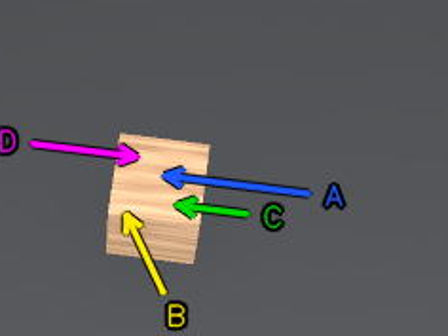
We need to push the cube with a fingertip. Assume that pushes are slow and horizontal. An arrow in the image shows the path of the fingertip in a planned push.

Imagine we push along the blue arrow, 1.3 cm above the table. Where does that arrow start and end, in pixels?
From [307, 193] to [165, 175]

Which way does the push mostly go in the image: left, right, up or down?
left

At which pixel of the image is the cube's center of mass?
[157, 199]

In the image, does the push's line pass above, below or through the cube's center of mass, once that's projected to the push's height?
Above it

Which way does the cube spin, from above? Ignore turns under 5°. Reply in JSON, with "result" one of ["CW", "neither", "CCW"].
{"result": "CCW"}
